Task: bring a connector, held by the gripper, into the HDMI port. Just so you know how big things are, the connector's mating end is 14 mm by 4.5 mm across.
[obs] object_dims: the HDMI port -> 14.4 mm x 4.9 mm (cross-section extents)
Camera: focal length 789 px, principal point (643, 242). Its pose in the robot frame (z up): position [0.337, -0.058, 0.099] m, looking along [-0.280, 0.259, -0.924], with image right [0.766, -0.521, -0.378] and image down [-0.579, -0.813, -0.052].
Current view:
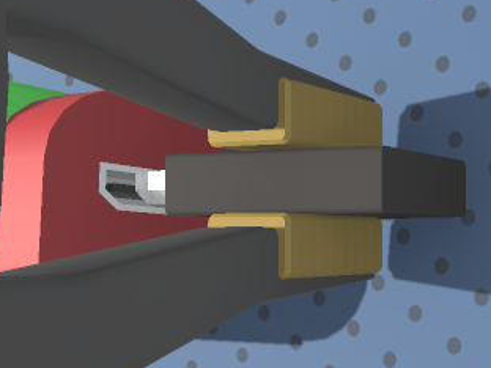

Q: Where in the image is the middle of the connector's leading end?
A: (175, 190)
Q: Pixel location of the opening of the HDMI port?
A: (152, 191)
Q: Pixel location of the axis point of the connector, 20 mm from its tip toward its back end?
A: (283, 187)
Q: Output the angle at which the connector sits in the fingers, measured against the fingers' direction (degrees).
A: 90
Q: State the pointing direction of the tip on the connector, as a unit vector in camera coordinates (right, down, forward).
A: [-0.96, 0.00, 0.29]
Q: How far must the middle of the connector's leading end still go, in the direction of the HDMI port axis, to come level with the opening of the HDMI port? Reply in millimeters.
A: 5.2 mm
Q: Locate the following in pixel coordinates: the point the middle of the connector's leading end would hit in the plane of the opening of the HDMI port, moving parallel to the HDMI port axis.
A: (151, 191)
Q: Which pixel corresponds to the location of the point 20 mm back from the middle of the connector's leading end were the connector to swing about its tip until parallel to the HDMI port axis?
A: (273, 185)
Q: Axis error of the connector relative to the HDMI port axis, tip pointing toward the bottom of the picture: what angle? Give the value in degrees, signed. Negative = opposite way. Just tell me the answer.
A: -1
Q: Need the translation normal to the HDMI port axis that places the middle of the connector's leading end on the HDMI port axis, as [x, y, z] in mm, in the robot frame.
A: [0.0, 0.1, -0.1]
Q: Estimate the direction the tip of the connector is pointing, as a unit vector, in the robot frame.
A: [-0.81, 0.57, 0.09]
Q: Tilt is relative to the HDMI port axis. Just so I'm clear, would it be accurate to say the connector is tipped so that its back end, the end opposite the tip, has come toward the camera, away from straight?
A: No
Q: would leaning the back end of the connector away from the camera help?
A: no
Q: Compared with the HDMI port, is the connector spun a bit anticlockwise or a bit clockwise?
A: anticlockwise
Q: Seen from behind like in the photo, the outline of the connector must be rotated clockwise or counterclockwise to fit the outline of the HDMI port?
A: clockwise
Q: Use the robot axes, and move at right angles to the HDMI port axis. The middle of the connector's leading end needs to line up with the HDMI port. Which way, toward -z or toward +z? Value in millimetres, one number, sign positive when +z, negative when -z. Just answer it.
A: -0.1
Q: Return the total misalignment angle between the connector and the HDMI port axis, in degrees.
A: 5
